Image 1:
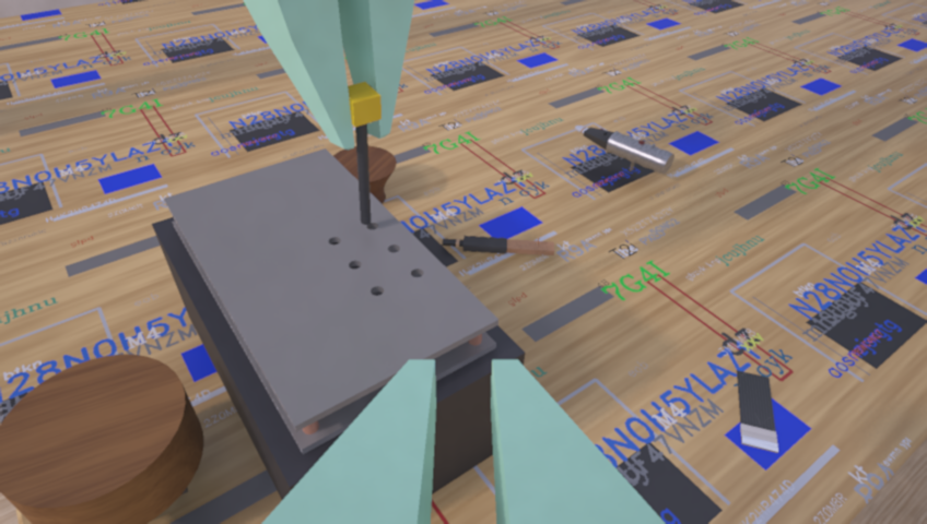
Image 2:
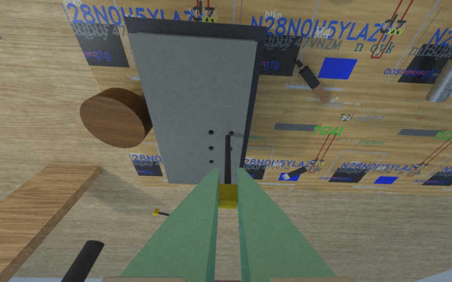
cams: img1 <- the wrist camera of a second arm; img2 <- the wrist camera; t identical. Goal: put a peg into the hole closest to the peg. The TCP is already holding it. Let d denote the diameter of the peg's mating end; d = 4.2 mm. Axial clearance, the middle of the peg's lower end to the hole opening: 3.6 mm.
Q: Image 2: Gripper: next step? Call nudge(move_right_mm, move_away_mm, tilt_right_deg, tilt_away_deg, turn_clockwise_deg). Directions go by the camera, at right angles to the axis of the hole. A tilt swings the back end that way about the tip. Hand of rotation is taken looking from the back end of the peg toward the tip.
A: nudge(3.0, -0.2, 0, -5, 0)
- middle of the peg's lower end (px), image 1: (365, 222)
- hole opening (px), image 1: (372, 226)
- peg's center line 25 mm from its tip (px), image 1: (363, 171)
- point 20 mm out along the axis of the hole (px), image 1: (368, 184)
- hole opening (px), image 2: (231, 133)
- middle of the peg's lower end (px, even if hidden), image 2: (227, 136)
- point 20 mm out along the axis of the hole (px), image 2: (231, 148)
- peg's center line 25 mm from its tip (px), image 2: (227, 159)
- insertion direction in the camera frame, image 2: [0.00, -0.60, 0.80]
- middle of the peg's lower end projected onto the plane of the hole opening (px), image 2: (227, 133)
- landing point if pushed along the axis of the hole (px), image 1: (366, 229)
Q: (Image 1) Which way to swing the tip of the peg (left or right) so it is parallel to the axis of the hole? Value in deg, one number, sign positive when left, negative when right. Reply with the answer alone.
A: -2
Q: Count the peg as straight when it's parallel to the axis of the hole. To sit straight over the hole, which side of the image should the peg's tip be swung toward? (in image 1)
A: Right
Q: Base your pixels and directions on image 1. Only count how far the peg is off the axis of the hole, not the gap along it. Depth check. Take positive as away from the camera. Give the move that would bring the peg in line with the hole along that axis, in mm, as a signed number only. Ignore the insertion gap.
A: +1.7
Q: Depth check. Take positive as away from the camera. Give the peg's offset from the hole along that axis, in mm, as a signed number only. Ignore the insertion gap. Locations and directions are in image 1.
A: -1.7
